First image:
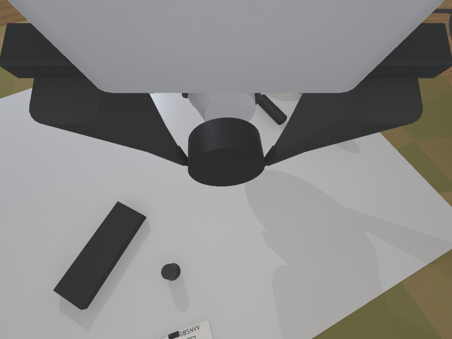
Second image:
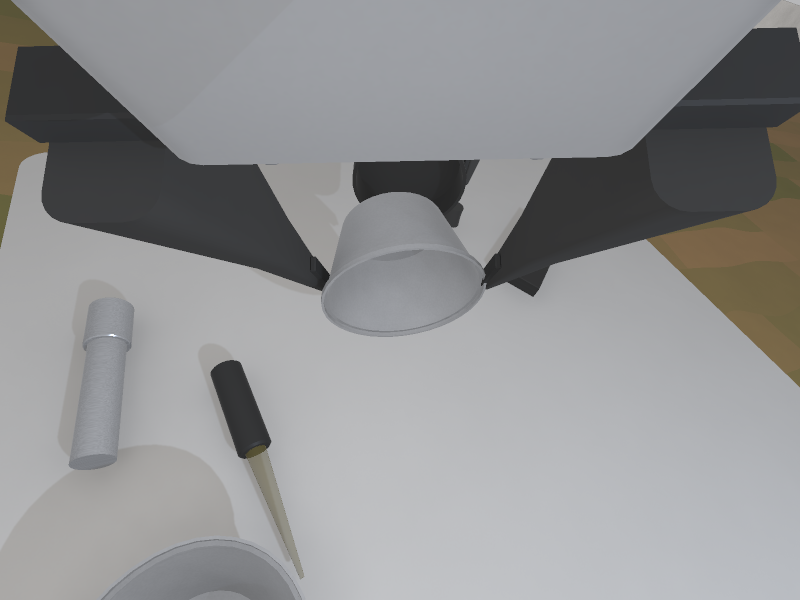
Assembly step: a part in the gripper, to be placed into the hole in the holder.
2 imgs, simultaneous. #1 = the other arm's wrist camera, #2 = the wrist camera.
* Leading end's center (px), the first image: (230, 113)
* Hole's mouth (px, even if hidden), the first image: (224, 142)
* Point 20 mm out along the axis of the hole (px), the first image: (222, 123)
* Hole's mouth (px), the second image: (409, 184)
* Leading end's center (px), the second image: (392, 229)
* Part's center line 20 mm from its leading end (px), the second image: (398, 264)
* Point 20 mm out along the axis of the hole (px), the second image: (409, 210)
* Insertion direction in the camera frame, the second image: [0.00, -0.81, 0.59]
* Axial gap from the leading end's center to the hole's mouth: 33.3 mm
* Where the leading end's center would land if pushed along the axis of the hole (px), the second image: (393, 184)
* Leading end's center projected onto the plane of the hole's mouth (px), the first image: (233, 143)

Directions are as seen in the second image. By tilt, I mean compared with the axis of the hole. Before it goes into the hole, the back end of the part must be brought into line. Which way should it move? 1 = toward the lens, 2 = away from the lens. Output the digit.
1

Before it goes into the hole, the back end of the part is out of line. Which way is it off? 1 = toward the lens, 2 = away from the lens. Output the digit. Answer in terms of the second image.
2

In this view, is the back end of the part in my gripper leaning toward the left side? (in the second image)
No

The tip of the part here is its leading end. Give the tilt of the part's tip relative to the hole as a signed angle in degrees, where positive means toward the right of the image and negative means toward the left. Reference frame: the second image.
-7.9°

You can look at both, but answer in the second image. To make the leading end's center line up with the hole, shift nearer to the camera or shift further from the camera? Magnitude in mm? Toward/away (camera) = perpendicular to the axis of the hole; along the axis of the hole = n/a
Nearer, 0.2 mm

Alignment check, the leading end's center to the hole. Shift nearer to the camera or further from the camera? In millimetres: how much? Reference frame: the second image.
Nearer, 0.2 mm

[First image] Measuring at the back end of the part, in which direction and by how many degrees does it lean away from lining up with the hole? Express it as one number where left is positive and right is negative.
+9.2°
